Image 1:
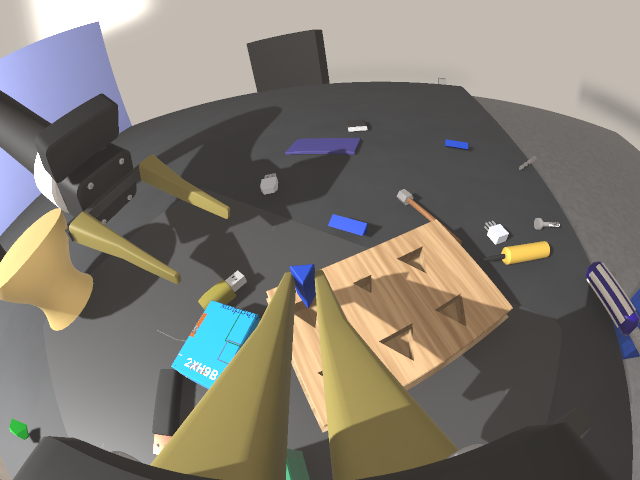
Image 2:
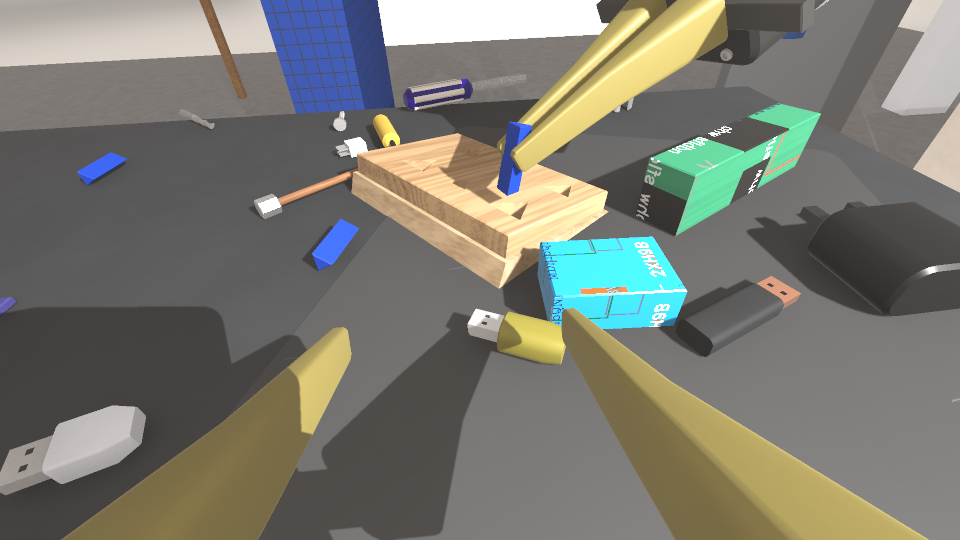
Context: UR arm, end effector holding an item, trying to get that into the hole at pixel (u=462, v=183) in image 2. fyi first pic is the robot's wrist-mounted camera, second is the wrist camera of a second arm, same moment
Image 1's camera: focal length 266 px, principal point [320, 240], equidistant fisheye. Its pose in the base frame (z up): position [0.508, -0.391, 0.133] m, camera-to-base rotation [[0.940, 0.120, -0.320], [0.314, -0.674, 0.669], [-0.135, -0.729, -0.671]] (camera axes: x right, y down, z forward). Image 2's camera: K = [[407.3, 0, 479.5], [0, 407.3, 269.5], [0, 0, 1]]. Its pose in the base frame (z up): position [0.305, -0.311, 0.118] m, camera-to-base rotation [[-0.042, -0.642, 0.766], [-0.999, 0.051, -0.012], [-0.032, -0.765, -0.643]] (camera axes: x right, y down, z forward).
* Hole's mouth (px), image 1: [365, 283]
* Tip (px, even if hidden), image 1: [307, 298]
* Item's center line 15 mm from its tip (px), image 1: [305, 285]
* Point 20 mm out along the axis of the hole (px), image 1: [367, 261]
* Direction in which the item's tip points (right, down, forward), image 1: [0.03, 0.56, 0.83]
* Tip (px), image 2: [507, 192]
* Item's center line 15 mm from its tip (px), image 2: [513, 158]
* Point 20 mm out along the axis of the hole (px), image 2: [464, 144]
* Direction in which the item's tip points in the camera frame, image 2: [-0.15, 0.86, 0.49]
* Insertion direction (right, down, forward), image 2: [-0.07, 0.82, 0.56]
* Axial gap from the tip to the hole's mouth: 7.4 mm
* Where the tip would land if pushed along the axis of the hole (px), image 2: [505, 207]
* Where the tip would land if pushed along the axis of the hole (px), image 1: [309, 304]
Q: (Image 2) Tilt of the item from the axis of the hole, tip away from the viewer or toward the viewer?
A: Toward
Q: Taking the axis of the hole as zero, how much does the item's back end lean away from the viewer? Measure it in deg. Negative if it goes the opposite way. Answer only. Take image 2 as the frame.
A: 5
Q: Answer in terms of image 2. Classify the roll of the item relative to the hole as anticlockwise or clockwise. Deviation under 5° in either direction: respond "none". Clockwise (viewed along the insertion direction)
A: Clockwise
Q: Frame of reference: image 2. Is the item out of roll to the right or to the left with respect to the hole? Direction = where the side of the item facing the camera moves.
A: Left
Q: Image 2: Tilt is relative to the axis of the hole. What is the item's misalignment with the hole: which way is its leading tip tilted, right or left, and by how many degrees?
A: Left, 5 degrees
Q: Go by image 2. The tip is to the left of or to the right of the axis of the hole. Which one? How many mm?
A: 21.5 mm right
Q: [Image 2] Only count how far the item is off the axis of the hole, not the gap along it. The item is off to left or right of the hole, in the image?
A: Right
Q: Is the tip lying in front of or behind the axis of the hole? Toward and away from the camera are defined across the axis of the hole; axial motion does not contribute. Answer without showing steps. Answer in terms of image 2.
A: In front
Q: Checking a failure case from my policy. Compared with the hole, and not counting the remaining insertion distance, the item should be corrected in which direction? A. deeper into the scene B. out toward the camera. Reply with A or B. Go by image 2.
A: A
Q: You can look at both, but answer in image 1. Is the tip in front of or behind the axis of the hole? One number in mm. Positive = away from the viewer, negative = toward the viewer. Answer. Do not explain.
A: -11.0
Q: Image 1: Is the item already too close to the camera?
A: Yes
